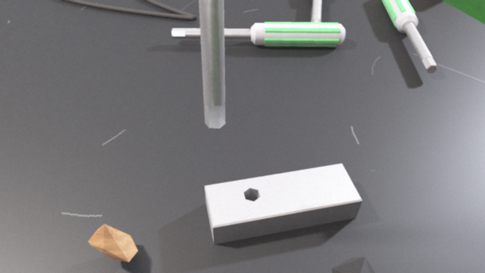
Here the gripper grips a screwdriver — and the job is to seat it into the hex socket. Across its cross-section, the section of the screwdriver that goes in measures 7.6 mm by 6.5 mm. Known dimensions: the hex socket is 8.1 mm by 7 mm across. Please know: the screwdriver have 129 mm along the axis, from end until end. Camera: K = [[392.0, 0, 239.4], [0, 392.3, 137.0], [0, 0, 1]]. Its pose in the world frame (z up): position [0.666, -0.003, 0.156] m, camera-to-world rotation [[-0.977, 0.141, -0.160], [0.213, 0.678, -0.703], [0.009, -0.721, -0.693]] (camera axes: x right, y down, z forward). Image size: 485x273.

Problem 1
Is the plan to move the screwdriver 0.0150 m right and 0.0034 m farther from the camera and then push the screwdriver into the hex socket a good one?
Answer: No. Swing the screwdriver's top 9° closer to the camera, pivoting on its tip. Twist it 16° clockwise, as seen from its top. Then make that move, and slide it straight in.

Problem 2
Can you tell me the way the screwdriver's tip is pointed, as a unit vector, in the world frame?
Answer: [0.03, 0.15, -0.99]

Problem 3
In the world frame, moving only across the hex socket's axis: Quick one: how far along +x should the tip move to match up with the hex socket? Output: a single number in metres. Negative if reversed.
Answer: -0.0154

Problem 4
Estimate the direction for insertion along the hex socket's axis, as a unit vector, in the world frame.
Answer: [0.00, 0.00, -1.00]
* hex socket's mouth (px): (251, 194)
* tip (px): (215, 124)
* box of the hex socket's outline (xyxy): [243, 188, 260, 201]
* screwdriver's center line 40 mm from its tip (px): (211, 16)
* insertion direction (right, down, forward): [-0.01, 0.72, 0.69]
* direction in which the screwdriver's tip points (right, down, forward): [-0.01, 0.82, 0.57]
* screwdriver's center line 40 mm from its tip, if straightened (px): (210, 24)
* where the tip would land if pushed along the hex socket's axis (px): (218, 200)
